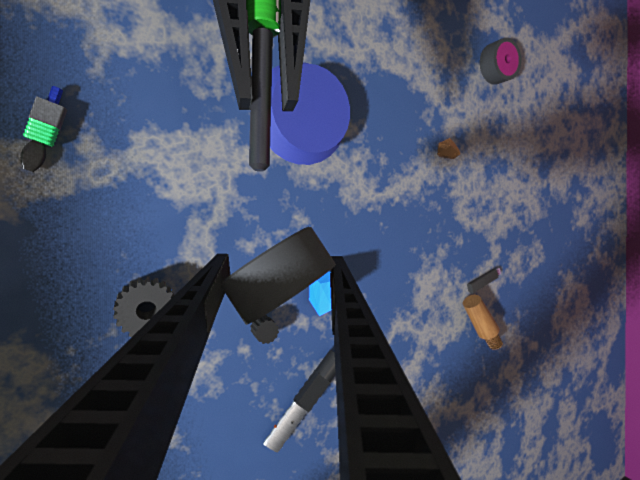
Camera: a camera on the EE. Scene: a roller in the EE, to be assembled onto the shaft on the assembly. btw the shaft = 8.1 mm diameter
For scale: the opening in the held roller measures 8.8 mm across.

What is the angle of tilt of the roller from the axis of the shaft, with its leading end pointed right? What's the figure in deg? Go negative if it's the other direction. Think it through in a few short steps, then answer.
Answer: Leading end at (266,254)
10 mm back along its center line: (280,276)
If it were straight, that would be at (265,280)
The difference has a component of 14.6 px right
At about 2.59 px/mm, that's 14.6 / 2.59 = 5.6 mm
Its tail end leans asin(5.6 / 10) = 34° that way, so its leading end points left
Answer: -34
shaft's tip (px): (259,170)
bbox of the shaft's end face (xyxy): [253, 168, 264, 171]
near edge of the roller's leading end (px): (264,251)
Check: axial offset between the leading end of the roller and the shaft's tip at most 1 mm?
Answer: no
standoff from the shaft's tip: 33.1 mm
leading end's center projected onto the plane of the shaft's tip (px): (268,170)
